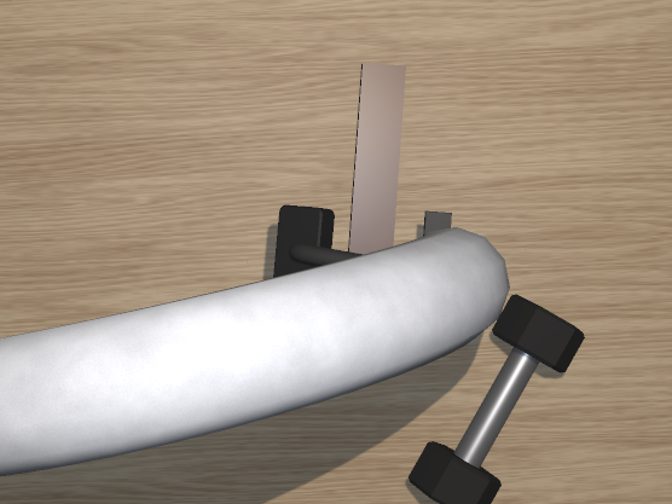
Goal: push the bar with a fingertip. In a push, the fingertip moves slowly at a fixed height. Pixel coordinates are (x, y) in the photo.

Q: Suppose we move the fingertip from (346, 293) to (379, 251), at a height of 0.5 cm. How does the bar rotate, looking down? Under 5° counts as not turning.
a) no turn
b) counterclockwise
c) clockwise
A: b
